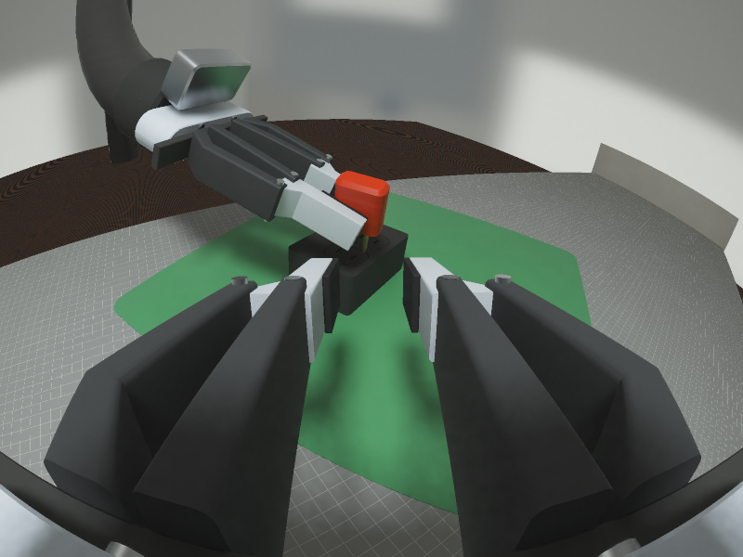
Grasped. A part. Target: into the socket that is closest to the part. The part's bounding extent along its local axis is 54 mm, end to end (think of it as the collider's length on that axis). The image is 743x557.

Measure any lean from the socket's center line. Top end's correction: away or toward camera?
away
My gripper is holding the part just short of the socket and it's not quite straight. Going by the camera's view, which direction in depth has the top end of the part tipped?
Toward the camera
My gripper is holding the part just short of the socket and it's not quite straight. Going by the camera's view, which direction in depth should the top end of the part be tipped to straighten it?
Away from the camera
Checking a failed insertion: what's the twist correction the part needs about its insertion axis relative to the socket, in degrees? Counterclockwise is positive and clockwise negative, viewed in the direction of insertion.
-15°
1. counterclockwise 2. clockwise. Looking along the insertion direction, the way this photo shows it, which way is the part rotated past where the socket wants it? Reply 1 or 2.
1
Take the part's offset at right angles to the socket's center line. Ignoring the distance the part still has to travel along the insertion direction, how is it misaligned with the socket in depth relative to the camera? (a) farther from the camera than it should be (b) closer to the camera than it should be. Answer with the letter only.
b
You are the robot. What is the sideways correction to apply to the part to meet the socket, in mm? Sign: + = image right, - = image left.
-6 mm
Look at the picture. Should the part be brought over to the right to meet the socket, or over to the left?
left
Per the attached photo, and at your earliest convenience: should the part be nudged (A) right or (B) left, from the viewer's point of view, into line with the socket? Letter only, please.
B
